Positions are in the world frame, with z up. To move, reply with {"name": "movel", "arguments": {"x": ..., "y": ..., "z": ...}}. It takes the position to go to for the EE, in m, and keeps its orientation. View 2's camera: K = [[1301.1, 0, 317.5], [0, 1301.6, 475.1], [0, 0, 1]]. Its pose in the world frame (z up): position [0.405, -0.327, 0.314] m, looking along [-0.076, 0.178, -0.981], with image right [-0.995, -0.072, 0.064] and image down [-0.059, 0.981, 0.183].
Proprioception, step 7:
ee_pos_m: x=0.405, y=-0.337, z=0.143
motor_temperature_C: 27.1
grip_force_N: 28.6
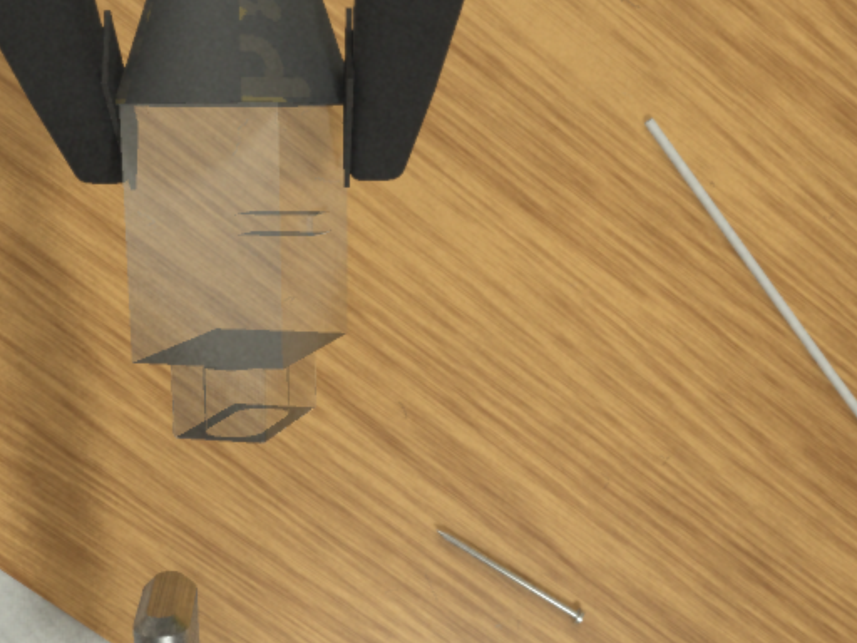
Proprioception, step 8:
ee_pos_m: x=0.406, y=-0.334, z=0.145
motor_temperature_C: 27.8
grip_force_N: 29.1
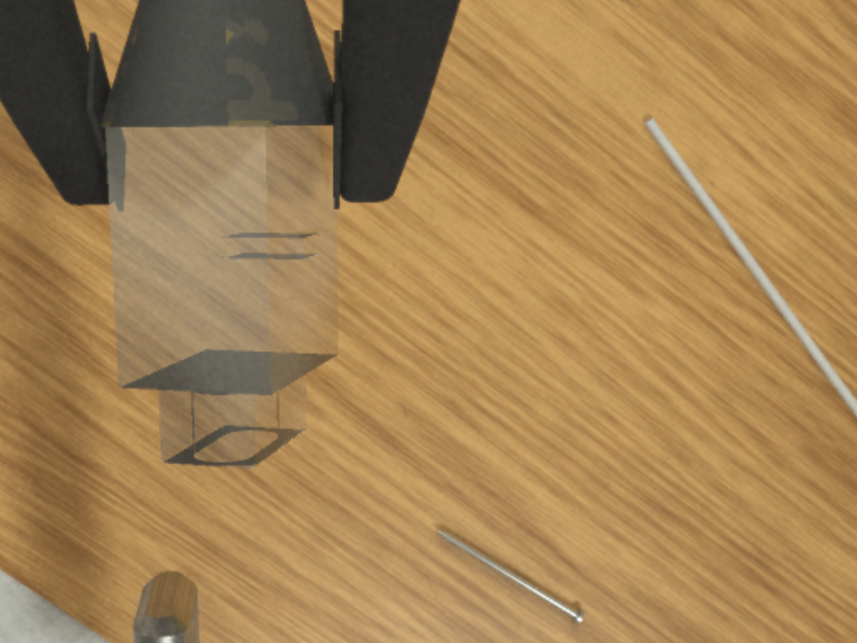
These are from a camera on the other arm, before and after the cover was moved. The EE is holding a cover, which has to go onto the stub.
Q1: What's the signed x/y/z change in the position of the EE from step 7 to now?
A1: x=0.001, y=0.003, z=0.002

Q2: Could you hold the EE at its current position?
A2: {"name": "movel", "arguments": {"x": 0.406, "y": -0.334, "z": 0.145}}
